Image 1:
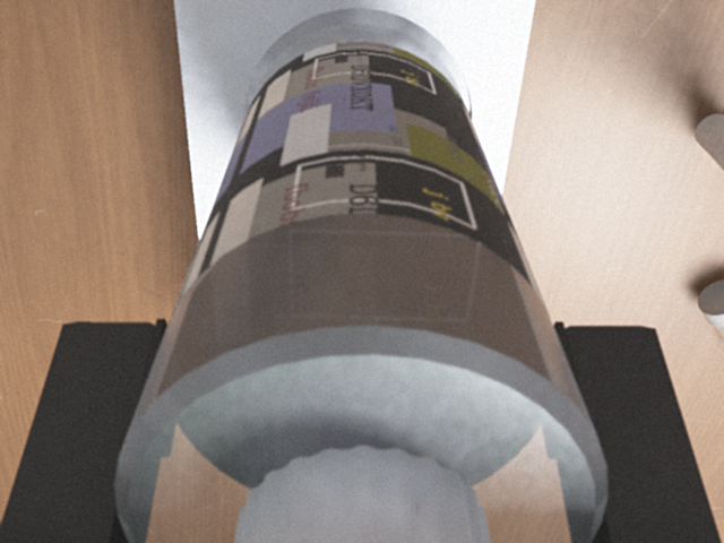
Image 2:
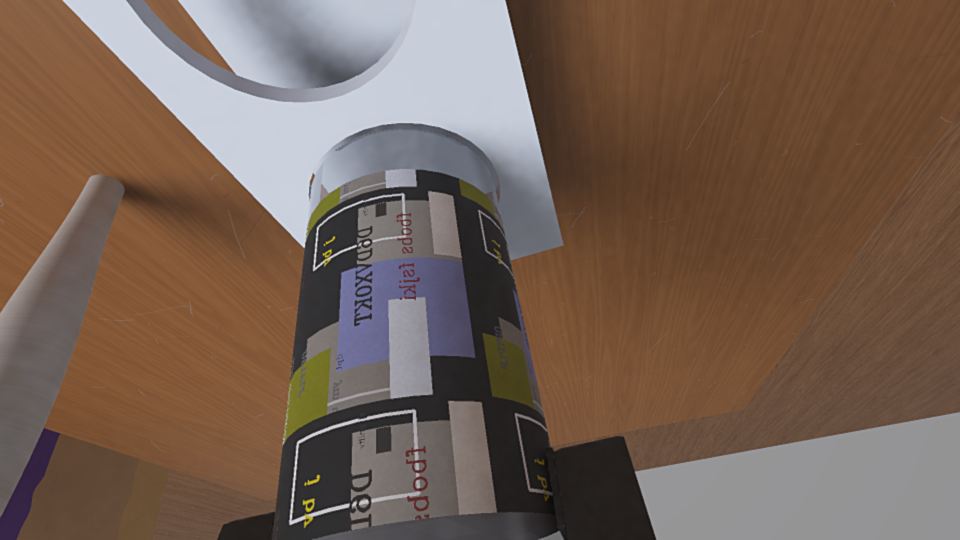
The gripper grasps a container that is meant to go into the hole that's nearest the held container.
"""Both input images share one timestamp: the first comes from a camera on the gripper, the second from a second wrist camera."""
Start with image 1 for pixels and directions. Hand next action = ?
Shift the container 1.5 mm towards the camera. Then push it straight in.
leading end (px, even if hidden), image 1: (357, 133)
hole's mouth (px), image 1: (357, 128)
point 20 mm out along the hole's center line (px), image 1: (358, 158)
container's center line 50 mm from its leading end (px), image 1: (358, 223)
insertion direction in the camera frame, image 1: [-0.01, -0.55, 0.84]
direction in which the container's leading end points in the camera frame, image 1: [-0.01, -0.55, 0.84]
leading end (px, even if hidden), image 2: (405, 199)
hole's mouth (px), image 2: (407, 202)
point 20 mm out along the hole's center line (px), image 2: (410, 248)
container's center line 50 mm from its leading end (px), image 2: (413, 332)
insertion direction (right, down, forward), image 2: [-0.12, -0.79, 0.59]
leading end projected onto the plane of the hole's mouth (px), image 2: (405, 199)
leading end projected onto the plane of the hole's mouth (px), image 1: (357, 133)
